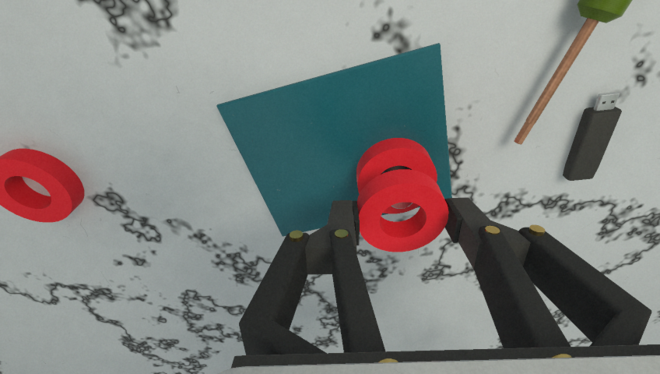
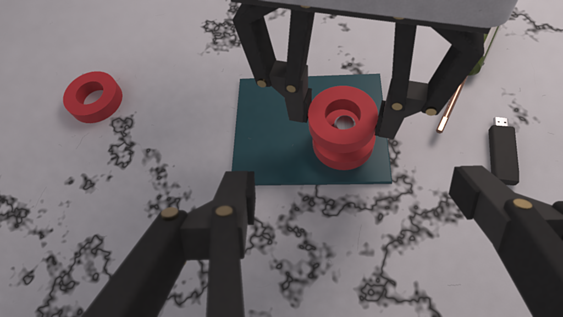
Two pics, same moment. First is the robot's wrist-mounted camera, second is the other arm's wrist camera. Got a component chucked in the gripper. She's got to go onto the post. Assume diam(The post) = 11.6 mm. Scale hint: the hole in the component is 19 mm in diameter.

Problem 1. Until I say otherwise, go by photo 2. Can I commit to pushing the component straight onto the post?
Yes. It's lined up and straight, so guide it straight on.
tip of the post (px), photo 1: (401, 199)
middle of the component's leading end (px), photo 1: (398, 205)
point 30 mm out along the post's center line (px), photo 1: (416, 250)
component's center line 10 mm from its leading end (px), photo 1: (402, 220)
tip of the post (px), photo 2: (344, 123)
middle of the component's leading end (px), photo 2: (341, 123)
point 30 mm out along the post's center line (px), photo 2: (348, 90)
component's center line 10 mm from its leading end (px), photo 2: (342, 113)
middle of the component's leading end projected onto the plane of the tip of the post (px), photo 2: (341, 125)
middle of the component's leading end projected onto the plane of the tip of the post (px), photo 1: (398, 202)
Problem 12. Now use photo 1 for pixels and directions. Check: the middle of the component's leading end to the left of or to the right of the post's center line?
left
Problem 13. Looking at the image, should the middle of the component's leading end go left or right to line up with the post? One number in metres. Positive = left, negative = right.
-0.0019
